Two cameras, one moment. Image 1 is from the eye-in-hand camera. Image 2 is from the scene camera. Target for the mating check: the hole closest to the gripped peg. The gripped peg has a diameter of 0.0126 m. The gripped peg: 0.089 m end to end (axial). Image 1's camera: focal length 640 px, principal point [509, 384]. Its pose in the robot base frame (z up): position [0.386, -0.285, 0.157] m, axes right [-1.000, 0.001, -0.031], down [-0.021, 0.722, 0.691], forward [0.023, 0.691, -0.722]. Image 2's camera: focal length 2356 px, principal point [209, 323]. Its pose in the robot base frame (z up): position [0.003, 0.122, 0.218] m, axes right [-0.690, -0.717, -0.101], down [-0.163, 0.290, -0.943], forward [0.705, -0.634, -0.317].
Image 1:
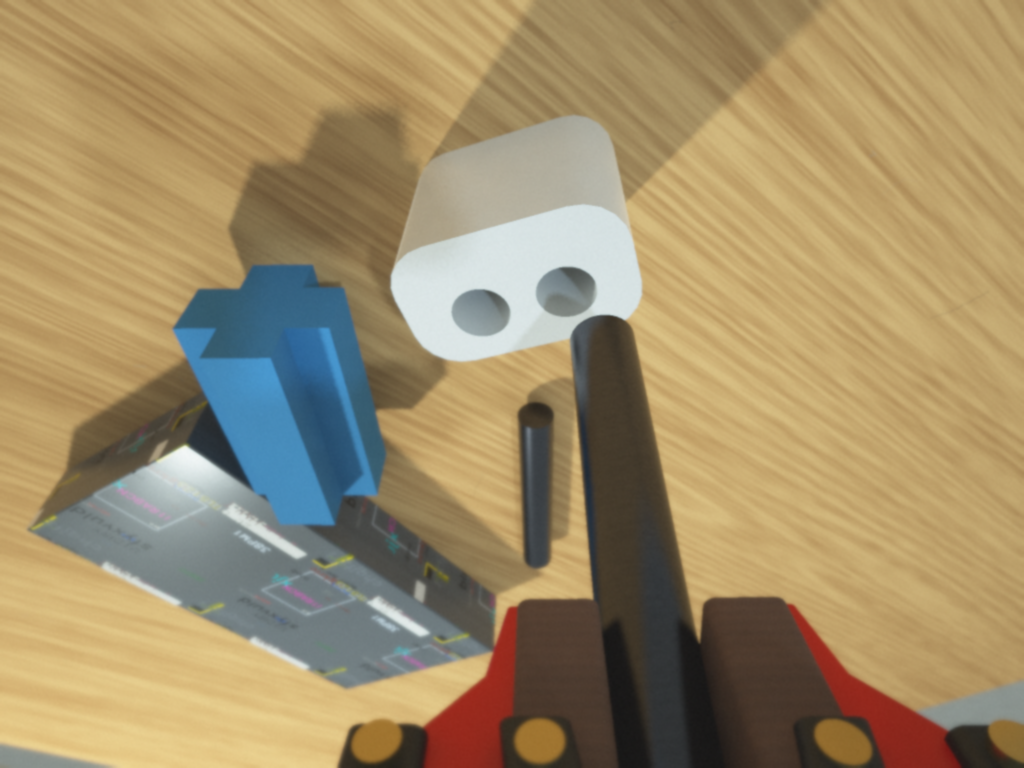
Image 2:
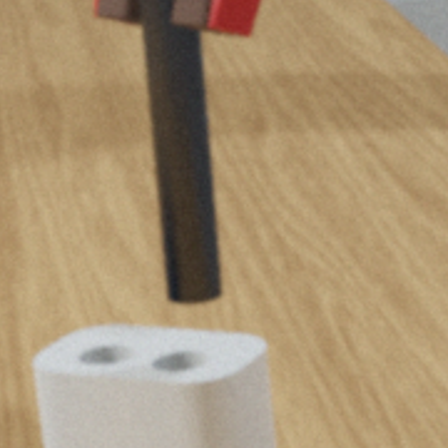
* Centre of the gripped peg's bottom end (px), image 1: [602, 340]
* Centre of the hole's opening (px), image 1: [566, 292]
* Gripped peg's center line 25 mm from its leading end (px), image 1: [616, 436]
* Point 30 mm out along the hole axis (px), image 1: [572, 390]
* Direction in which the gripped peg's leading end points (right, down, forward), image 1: [0.01, -0.69, 0.73]
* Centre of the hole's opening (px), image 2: [181, 361]
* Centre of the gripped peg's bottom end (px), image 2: [194, 295]
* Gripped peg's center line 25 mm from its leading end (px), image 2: [185, 185]
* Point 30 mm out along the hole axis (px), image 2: [166, 232]
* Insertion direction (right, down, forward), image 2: [0.10, 0.94, 0.32]
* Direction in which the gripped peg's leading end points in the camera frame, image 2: [0.08, 0.94, 0.33]
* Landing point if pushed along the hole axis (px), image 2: [202, 365]
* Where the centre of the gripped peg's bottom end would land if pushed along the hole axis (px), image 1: [596, 290]
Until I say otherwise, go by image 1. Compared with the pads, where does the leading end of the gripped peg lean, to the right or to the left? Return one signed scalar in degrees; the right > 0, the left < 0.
-1
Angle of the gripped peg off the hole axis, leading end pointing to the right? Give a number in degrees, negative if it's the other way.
-1
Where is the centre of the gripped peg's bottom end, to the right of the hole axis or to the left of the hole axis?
Right
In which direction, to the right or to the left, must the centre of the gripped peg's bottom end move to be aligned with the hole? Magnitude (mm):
6.3 mm left
